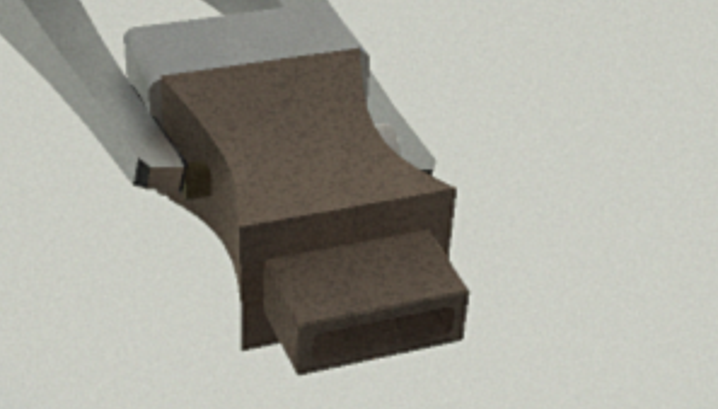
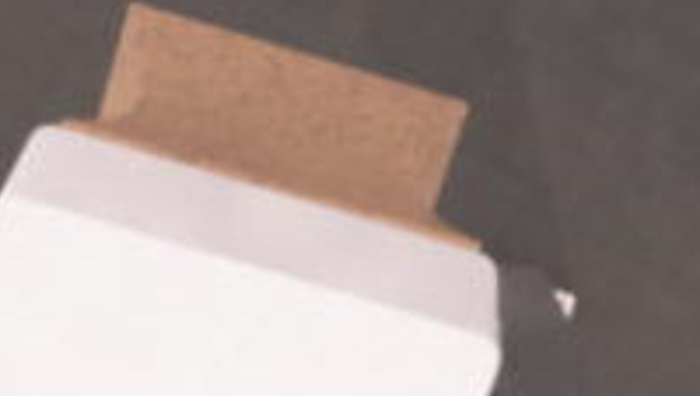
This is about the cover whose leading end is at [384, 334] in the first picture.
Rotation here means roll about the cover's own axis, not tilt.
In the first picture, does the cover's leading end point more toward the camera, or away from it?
Toward
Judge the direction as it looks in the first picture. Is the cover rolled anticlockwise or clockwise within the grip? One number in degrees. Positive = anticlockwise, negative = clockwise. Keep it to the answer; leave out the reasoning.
14
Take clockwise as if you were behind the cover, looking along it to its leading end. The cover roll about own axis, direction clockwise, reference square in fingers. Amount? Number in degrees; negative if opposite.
14
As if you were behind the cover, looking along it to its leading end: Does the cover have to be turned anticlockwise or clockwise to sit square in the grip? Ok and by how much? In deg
Anticlockwise, 14 deg
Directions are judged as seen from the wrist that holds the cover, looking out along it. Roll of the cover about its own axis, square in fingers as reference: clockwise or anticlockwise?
Clockwise
